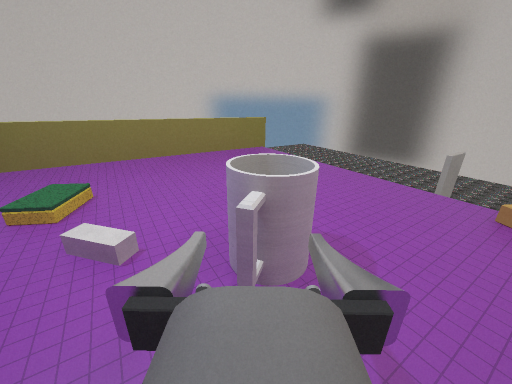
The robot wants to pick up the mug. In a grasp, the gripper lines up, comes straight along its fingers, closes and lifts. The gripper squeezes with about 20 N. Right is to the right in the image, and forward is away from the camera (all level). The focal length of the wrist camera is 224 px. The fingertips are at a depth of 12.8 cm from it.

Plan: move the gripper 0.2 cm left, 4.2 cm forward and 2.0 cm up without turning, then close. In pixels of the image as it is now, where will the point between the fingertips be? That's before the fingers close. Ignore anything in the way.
[255, 183]

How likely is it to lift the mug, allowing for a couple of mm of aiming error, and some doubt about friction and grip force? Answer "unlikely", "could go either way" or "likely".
unlikely

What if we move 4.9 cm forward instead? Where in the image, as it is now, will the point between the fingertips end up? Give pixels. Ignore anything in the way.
[257, 204]

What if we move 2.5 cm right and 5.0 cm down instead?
[294, 305]

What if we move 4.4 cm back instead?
[258, 304]
